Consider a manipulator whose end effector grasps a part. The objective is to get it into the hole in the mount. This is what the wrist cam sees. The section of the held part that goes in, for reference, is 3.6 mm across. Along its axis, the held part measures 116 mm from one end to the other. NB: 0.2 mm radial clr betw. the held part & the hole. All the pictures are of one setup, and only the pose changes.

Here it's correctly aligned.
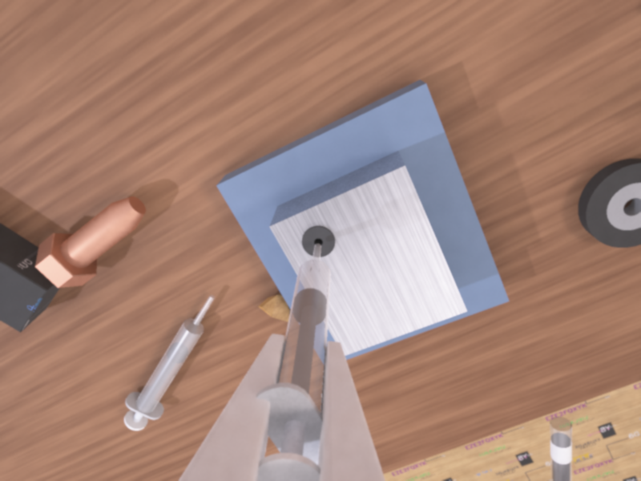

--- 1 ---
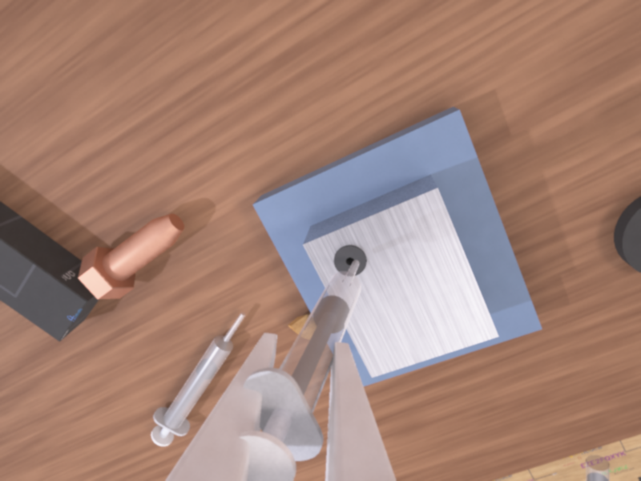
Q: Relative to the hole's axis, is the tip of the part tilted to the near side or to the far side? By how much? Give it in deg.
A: Far side, 1°

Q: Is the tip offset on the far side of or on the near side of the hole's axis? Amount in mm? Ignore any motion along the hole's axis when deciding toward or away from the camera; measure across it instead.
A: Near side, 2 mm

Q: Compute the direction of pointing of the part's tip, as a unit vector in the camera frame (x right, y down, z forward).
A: [0.24, -0.31, 0.92]

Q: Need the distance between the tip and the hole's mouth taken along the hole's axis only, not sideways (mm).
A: 7 mm
